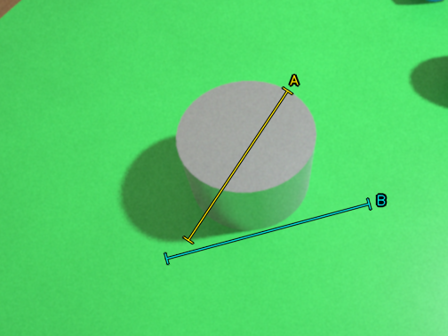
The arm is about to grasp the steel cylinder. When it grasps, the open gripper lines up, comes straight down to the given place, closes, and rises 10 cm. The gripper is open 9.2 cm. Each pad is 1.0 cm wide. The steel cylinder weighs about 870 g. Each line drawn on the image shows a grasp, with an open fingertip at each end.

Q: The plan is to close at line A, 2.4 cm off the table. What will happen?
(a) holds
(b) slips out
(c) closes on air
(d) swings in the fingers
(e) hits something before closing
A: a
